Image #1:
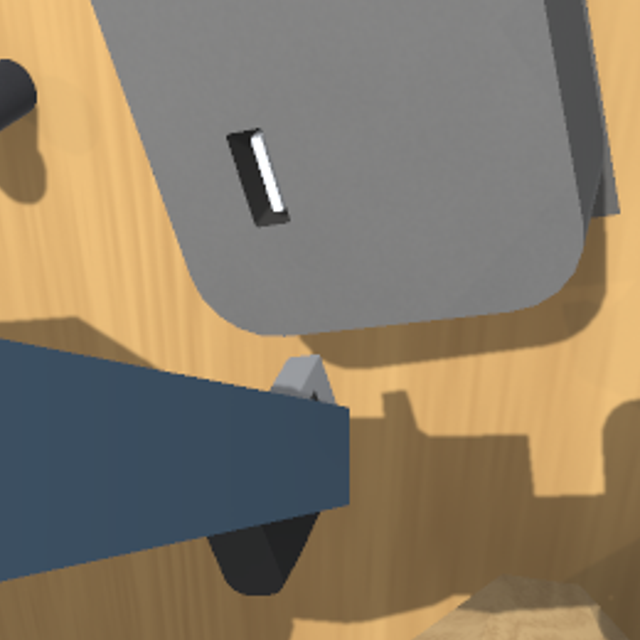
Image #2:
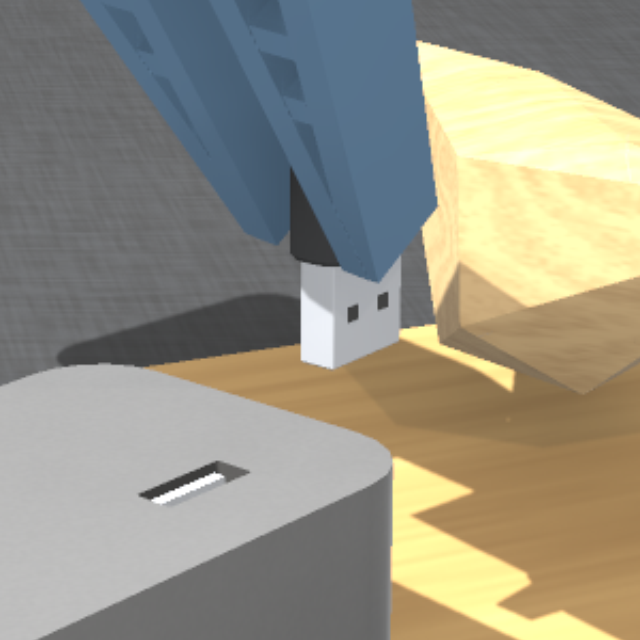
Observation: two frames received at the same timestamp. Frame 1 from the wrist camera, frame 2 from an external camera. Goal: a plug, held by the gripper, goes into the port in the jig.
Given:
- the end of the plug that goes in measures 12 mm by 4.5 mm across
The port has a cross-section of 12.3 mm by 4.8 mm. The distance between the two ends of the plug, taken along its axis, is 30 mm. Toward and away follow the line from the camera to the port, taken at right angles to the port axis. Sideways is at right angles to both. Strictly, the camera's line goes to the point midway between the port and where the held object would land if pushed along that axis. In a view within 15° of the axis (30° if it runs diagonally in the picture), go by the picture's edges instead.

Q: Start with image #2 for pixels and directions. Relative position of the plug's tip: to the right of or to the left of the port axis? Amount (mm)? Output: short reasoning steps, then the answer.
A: Tip at (350, 352), port at (194, 483)
Gap along the axis ≈ 6.5 mm
Pushed straight in, it lands at (350, 407)
Its miss has a component of 155.7 px right
Scale that way ≈ 9.48 px/mm
Offset = 155.7 / 9.48 = 16.4 mm
=> right, 16.4 mm
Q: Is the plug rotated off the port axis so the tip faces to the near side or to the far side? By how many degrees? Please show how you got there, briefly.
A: If it were straight, the plug would be seen about 70° from end-on
It's seen about 70° from end-on
Its back end leans 70 - 70 = 0°
=> 0 degrees
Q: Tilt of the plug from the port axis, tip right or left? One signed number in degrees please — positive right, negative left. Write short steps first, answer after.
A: Tip at (350, 352)
10 mm back along its center line: (351, 265)
If it were straight, that would be at (351, 265)
The difference has a component of 0.4 px right
At about 9.44 px/mm, that's 0.4 / 9.44 = 0.0 mm
Its back end leans asin(0.0 / 10) = 0° that way
=> 0
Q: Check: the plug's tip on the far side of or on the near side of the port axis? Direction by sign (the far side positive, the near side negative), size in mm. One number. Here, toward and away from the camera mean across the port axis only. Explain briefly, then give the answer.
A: Image #2: tip at (350, 352), port at (194, 483)
Image #1: tip at (317, 395), port at (258, 179)
Let g be the gap along the axis, d the offset away from image #2's camera, and s the offset to the right in image #2
s ≈ 16.4 mm
In image #2 it looks 14.3 mm out along the axis: 0.92 g + 0.39 d - 0.02 s = 14.3
In image #1 it looks 22.5 mm across the axis (right is positive): 1.0 d + 0.05 s = 22.5
Solving: g = 6.7 mm, d = 21.7 mm
=> 21.7
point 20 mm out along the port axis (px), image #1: (200, 254)
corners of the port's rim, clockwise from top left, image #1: (225, 134), (261, 127), (291, 222), (255, 227)
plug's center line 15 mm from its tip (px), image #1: (281, 464)
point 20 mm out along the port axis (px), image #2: (190, 299)
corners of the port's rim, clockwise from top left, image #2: (135, 494), (217, 460), (252, 471), (170, 507)
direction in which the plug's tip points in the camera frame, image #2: [0.07, 0.93, 0.35]
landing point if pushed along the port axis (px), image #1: (331, 367)
